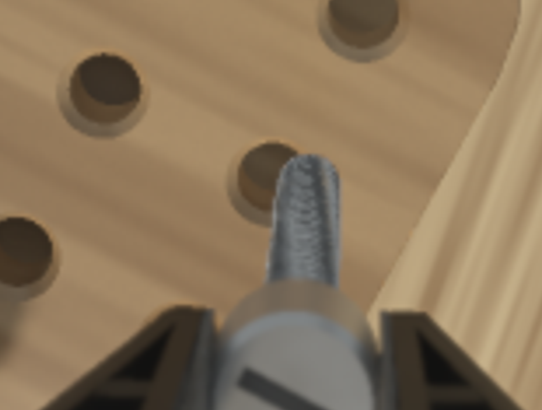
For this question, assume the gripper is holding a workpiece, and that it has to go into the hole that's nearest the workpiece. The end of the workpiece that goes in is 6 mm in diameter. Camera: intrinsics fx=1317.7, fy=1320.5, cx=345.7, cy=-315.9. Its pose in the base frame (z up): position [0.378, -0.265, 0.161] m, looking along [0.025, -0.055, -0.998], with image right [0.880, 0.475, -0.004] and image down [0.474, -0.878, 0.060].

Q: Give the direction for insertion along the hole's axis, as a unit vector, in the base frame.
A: [0.00, 0.00, -1.00]
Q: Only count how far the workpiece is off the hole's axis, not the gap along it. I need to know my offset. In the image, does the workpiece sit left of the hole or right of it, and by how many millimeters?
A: Right of it, 3.6 mm
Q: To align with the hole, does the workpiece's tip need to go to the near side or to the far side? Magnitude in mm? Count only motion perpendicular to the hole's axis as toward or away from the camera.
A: 5.0 mm to the far side
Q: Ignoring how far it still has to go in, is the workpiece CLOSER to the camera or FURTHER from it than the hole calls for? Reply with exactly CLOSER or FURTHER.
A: CLOSER
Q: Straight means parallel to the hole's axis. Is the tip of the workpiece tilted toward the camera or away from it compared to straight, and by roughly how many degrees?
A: Away from the camera, 4°
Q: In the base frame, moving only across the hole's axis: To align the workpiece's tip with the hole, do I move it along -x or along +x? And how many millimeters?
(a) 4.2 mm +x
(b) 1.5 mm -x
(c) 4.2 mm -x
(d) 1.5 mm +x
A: b
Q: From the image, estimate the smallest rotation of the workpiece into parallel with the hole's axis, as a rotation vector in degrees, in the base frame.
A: [4, 2, 0]
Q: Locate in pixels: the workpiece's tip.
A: (309, 183)
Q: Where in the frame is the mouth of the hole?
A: (272, 182)
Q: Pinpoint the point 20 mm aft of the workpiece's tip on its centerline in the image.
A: (302, 277)
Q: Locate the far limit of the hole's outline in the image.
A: (268, 217)
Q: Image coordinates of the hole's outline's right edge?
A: (308, 185)
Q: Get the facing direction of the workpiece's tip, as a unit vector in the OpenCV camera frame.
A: [0.00, 0.01, 1.00]
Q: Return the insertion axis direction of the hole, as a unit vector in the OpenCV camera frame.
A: [0.00, -0.06, 1.00]
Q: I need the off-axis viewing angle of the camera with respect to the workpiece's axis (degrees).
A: 20
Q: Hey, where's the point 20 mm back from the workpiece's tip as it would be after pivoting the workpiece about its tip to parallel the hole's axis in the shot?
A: (301, 294)
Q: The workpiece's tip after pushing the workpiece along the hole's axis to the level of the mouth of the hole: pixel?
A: (312, 137)
